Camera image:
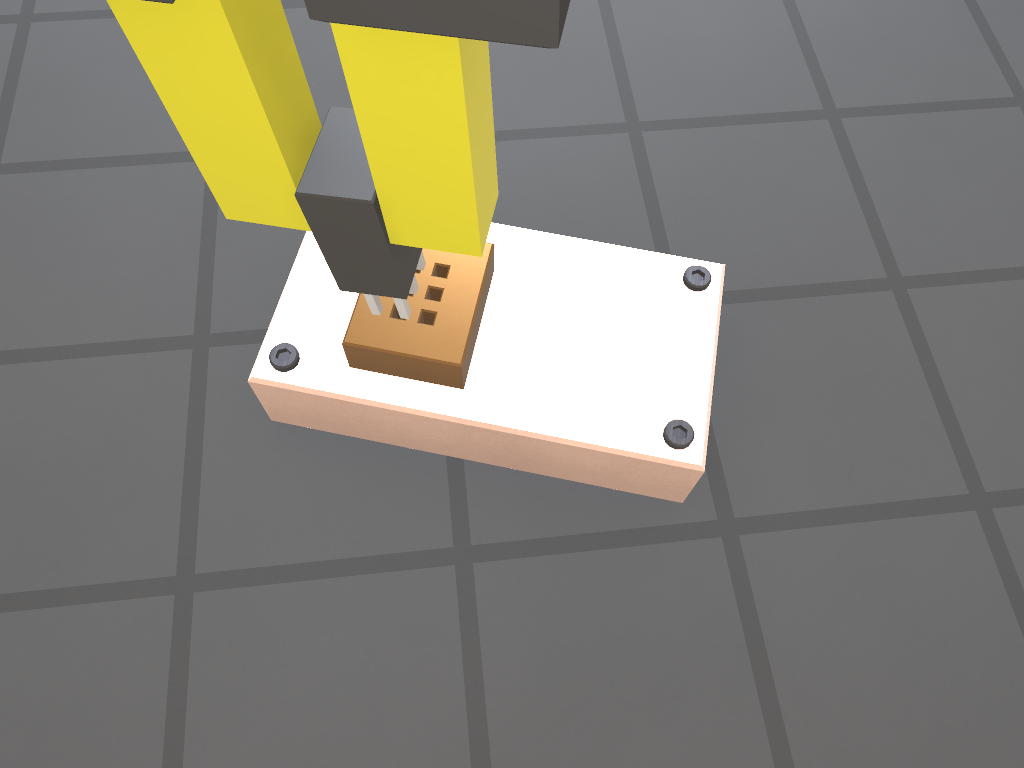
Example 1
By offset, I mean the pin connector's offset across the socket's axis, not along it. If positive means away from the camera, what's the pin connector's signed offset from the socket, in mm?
-1.6 mm
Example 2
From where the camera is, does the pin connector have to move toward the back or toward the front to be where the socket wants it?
back
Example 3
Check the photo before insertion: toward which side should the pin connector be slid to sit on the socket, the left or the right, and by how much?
The right, 3.6 mm
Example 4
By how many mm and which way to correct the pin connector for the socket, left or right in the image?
3.6 mm right
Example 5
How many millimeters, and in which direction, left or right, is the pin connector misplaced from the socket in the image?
3.6 mm, left
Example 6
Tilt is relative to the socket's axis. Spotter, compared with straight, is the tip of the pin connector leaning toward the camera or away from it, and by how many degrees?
Toward the camera, 2°
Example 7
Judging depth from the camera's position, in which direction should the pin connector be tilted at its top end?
Toward the camera's position
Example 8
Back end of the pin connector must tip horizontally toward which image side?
Right
